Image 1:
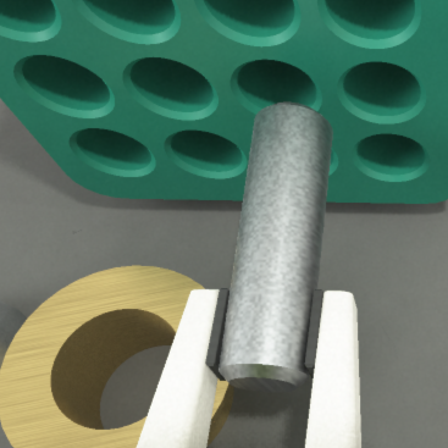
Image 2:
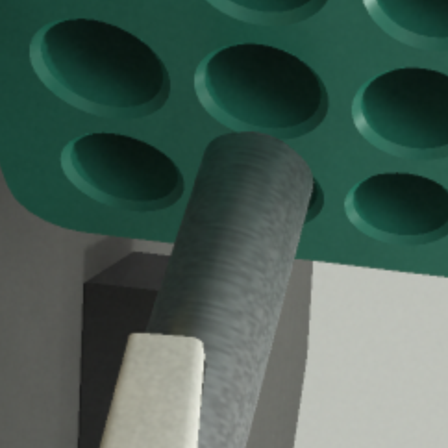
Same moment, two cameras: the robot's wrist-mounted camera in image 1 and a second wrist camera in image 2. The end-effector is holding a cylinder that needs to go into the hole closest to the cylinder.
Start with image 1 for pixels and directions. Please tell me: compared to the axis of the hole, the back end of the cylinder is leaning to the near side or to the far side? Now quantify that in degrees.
5° to the far side
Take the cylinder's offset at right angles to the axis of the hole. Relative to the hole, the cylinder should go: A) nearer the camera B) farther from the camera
B
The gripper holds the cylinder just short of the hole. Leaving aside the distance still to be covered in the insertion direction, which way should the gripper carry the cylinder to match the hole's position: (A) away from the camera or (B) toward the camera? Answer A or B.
A
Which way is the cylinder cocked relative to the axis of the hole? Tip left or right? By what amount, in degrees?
1° left
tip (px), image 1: (295, 119)
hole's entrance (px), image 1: (276, 92)
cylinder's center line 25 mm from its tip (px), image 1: (282, 225)
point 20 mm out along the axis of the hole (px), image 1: (264, 167)
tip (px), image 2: (261, 161)
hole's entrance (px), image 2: (262, 94)
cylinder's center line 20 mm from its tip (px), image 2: (229, 270)
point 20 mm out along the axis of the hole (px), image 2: (242, 202)
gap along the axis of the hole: 8.1 mm
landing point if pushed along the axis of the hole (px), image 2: (268, 119)
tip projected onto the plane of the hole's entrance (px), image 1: (299, 90)
